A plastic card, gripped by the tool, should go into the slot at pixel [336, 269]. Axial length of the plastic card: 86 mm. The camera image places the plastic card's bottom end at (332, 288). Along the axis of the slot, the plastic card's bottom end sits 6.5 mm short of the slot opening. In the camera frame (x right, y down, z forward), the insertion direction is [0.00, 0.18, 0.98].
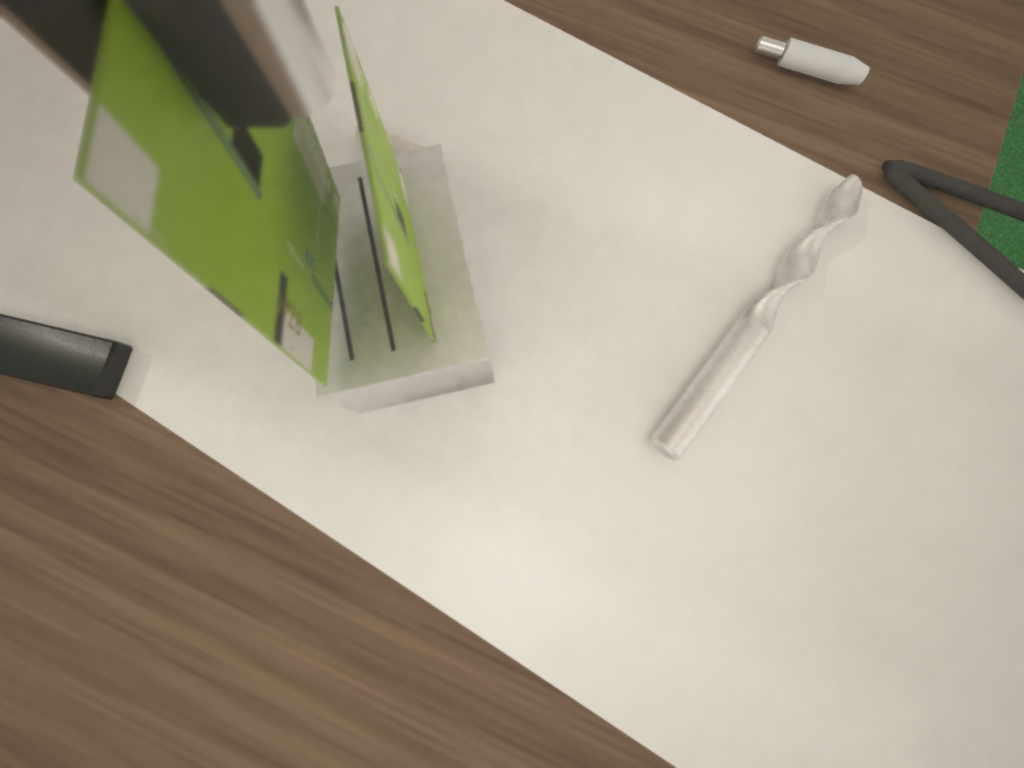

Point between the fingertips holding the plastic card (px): (217, 85)
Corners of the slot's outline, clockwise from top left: (319, 188), (323, 187), (354, 356), (349, 357)
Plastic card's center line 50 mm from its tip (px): (263, 169)
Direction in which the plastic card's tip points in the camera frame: [-0.13, 0.21, 0.97]
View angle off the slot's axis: 30°
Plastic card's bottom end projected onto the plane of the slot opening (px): (340, 296)
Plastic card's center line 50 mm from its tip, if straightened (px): (223, 177)
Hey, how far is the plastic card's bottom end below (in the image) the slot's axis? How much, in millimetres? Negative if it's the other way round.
8
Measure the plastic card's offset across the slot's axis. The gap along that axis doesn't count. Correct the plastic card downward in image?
No
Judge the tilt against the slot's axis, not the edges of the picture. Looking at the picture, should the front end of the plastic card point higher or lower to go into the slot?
higher
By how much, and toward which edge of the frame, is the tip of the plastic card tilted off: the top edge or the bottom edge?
2° toward the bottom edge
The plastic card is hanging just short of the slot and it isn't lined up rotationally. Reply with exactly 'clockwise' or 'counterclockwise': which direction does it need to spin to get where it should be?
counterclockwise
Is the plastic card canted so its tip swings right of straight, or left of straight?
Left
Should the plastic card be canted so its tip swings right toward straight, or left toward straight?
Right
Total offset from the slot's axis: 8 mm
